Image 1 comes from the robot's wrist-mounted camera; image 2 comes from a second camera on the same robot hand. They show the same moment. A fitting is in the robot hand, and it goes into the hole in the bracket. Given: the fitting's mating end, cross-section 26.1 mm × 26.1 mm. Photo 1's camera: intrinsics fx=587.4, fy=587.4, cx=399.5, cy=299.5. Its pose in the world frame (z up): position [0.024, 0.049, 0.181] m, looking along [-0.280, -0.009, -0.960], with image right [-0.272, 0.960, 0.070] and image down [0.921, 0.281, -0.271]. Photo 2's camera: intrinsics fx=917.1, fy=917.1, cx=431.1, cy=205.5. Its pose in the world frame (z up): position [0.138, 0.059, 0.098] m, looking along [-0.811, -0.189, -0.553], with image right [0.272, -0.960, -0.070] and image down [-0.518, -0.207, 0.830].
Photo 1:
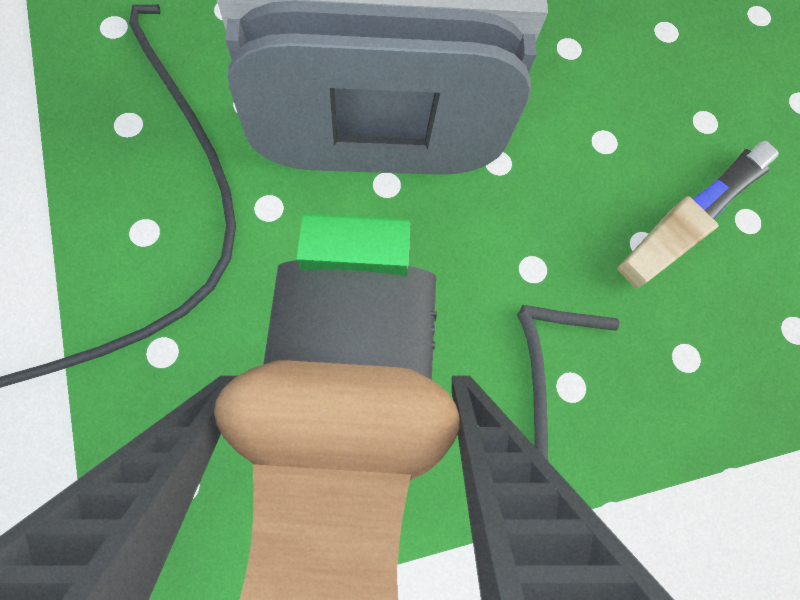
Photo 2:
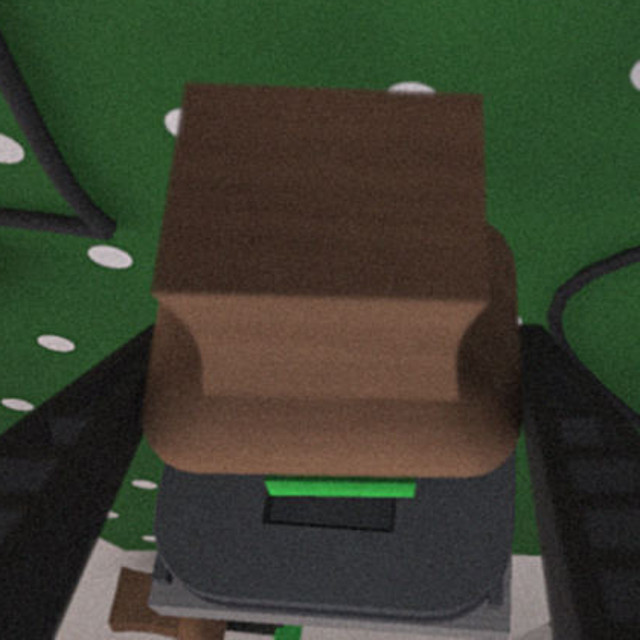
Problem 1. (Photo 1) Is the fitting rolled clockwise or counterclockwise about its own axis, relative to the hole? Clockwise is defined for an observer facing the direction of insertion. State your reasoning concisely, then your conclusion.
Across its leading end, its midline runs from (313, 236) to (407, 241)
Matched to the hole, that would run from (312, 235) to (407, 243)
So it's rolled about 4° counterclockwise
Answer: Counterclockwise
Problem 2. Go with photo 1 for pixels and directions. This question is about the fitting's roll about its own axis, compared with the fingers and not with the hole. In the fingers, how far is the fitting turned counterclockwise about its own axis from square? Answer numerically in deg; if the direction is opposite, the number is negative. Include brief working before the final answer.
Across its leading end, its midline runs from (313, 236) to (407, 241)
Square in the fingers, that would run from (313, 236) to (407, 241)
So it's rolled about 0°
Answer: 0
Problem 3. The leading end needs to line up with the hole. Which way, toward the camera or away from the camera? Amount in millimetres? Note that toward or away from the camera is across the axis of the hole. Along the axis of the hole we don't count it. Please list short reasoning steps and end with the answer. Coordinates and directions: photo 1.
Photo 1: leading end at (360, 239), hole at (383, 121)
Photo 2: leading end at (345, 427), hole at (335, 462)
Let g be the gap along the axis, d the offset away from photo 1's camera, and s the offset to the right in photo 1
s ≈ -5.9 mm
In photo 1 it looks 29.6 mm out along the axis: 0.84 g + 0.54 d + 0.01 s = 29.6
In photo 2 it looks 5.7 mm out along the axis: 0.32 g + 0.88 d + 0.34 s = 5.7
Solving: g = 38.7 mm, d = -5.3 mm
Answer: Away, 5.3 mm
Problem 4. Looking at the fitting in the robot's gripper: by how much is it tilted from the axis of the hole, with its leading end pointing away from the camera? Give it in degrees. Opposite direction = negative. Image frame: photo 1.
4
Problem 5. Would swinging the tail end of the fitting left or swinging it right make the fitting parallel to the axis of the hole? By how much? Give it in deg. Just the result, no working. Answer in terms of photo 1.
Right, 4°
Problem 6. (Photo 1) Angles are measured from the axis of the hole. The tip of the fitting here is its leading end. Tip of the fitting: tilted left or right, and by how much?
Right by 4°
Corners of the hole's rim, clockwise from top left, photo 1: (333, 90), (436, 94), (424, 148), (336, 144)
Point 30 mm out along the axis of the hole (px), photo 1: (382, 217)
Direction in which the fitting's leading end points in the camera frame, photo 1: [0.06, -0.94, 0.35]
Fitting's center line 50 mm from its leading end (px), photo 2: (338, 332)
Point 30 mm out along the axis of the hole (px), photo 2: (323, 414)
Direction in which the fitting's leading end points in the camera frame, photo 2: [-0.06, 0.48, 0.87]
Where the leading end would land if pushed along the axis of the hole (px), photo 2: (359, 488)
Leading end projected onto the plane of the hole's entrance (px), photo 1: (362, 109)
